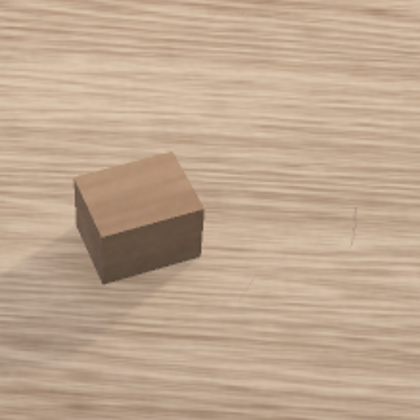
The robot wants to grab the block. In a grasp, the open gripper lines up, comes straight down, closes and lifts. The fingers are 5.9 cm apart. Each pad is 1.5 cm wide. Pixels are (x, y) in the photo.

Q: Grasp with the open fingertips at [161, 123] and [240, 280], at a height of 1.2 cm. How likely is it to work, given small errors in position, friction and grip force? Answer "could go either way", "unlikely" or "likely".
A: likely
